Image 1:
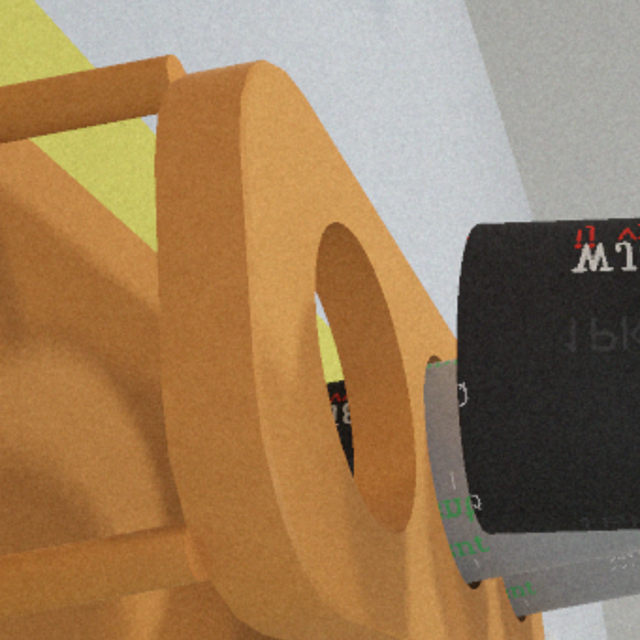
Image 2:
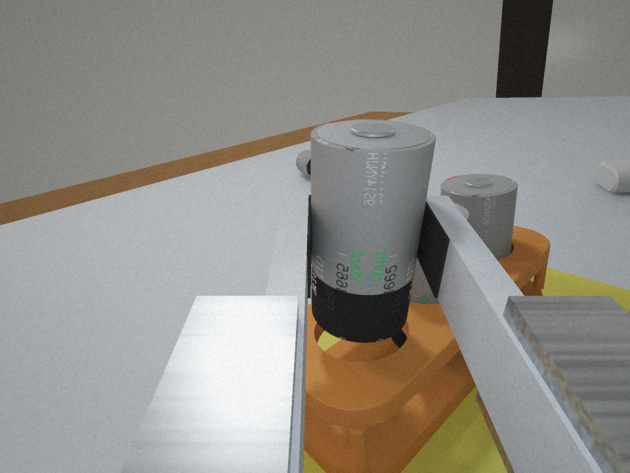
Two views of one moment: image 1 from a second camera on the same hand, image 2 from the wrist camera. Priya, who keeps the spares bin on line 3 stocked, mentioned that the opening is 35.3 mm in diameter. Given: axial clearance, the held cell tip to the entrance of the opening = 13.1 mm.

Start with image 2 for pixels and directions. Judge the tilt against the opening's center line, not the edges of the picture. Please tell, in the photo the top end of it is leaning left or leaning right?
right
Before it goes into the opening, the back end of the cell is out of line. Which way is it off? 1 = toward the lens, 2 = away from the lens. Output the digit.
1
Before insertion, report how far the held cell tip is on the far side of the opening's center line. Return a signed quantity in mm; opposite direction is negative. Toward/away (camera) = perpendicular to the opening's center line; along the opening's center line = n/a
-5.6
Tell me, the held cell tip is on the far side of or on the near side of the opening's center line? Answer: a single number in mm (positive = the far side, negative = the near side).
-5.6
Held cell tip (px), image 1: (483, 379)
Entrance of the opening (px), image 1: (371, 378)
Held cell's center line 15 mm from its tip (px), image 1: (623, 374)
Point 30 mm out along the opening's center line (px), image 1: (635, 329)
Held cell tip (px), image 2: (358, 308)
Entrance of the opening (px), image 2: (360, 327)
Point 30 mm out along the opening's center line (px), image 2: (354, 258)
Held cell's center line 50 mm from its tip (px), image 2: (369, 171)
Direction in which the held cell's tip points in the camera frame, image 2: [0.00, 0.87, 0.50]
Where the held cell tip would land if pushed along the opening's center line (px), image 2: (361, 337)
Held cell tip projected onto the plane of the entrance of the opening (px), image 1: (364, 401)
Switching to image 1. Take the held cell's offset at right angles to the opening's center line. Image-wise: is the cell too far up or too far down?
Too far down
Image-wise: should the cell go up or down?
Up
